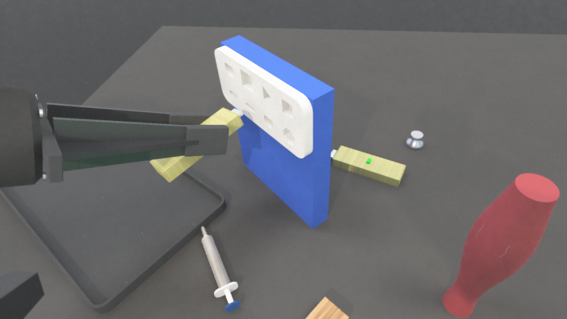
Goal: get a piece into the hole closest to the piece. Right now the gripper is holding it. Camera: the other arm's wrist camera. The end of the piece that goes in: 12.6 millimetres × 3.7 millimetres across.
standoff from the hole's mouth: 10.0 mm
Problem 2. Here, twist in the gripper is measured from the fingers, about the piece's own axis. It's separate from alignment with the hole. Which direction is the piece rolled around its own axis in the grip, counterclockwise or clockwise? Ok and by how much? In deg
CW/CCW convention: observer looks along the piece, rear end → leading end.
Can't tell exactly from this view: somewhere between 10 deg clockwise and 19 deg counterclockwise. I'd look again from closer, or from another side.
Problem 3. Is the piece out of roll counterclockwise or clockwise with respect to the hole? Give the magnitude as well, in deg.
Hard to tell from this view: somewhere between 6 deg clockwise and 24 deg counterclockwise. A closer look or another angle would help.
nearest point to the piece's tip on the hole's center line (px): (240, 112)
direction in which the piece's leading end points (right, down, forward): [0.70, -0.62, 0.36]
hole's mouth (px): (250, 107)
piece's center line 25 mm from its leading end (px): (215, 129)
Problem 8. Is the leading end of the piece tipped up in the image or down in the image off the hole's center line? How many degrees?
10 deg up
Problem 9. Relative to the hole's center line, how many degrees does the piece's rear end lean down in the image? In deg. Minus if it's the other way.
10
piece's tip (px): (238, 111)
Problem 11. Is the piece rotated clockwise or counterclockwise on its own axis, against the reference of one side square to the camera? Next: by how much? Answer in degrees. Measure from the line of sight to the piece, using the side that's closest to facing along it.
Can't tell exactly from this view: probably between 53 deg clockwise and 23 deg clockwise. I'd look again from closer, or from another side.
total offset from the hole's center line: 2.2 mm
